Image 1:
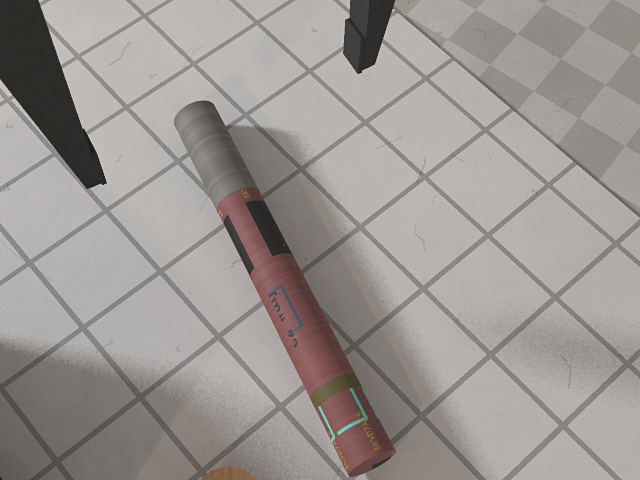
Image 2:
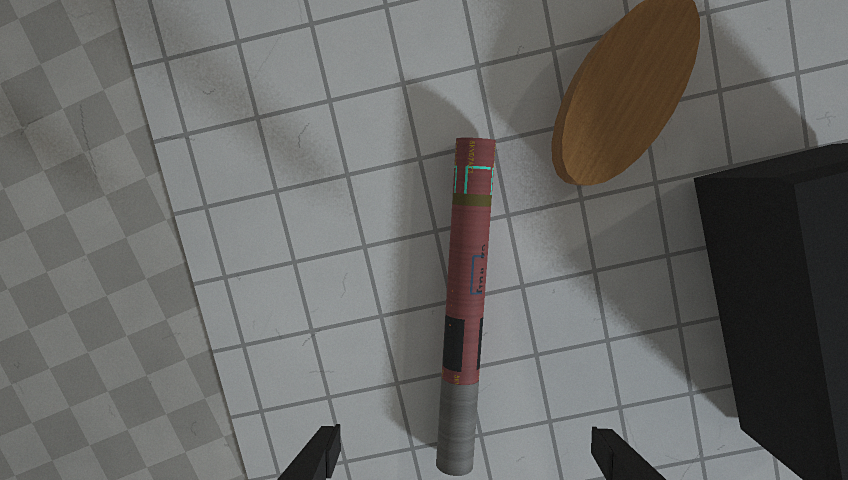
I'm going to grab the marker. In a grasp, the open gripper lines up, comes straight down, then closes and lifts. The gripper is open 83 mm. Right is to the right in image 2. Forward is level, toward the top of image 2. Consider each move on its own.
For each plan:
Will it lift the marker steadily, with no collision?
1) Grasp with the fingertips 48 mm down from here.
Yes
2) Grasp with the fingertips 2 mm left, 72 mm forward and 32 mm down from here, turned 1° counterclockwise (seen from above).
No
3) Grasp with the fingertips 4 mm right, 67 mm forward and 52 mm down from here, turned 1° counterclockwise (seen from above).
Yes
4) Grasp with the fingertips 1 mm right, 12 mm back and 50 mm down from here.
Yes
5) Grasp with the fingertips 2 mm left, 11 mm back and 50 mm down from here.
Yes
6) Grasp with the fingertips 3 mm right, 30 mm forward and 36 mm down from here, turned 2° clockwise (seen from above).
No
